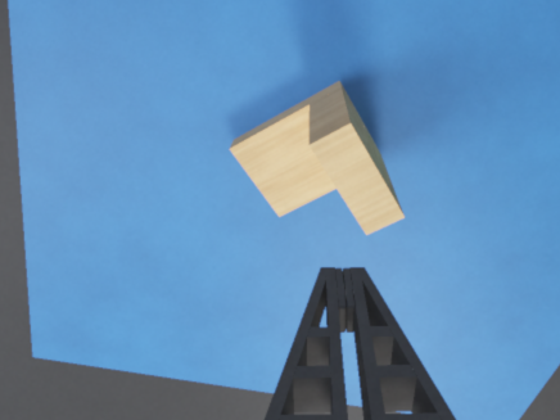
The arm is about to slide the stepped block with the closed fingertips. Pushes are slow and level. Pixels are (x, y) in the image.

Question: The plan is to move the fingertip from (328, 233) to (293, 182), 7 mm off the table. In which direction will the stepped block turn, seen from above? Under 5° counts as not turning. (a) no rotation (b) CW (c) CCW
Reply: b
